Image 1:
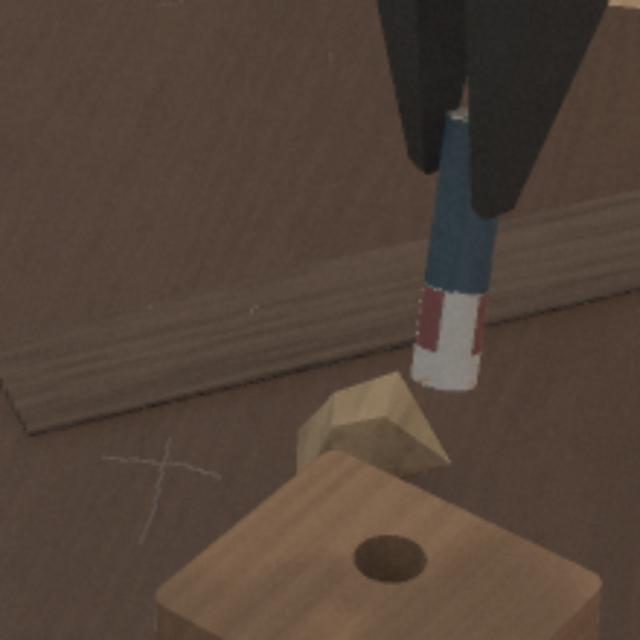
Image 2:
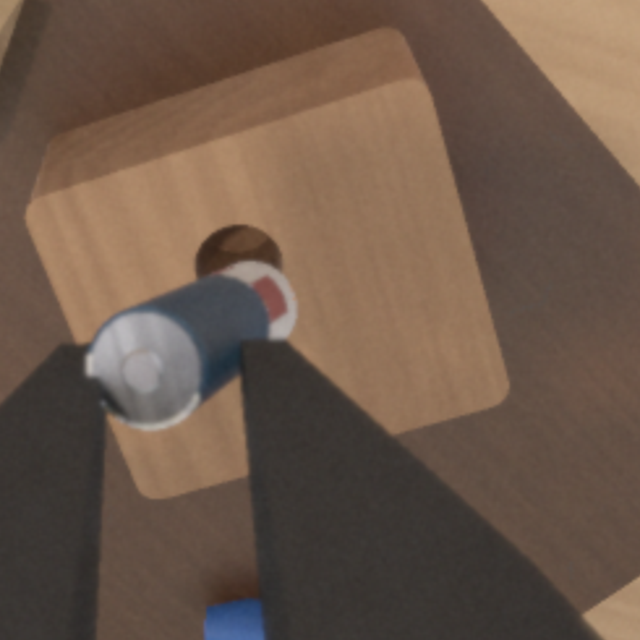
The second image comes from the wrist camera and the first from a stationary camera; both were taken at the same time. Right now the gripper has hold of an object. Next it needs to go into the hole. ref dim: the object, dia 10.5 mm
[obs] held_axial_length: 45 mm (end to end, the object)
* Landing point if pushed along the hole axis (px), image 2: (246, 203)
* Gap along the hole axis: 33 mm
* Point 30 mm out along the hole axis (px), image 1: (393, 413)
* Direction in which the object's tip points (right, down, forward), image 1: [-0.11, 0.98, 0.14]
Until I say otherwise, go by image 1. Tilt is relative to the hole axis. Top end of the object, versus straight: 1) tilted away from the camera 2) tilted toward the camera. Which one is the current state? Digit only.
1
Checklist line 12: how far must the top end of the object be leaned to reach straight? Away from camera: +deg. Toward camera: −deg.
-21.4°
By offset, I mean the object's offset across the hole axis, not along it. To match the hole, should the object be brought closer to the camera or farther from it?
Closer
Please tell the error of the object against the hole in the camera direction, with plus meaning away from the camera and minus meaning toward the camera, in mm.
+5 mm
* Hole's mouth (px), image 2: (238, 266)
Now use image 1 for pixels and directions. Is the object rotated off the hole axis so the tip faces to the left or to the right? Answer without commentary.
Left
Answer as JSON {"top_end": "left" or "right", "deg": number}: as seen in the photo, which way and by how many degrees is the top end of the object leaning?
{"top_end": "right", "deg": 5.8}
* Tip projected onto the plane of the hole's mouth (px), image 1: (437, 542)
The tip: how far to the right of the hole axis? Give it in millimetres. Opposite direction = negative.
8
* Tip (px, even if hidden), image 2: (251, 307)
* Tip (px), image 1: (443, 382)
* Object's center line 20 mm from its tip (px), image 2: (211, 330)
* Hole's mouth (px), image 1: (390, 558)
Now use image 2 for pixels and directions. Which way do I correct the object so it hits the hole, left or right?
left
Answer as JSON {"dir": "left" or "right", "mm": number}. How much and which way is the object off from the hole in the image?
{"dir": "right", "mm": 1}
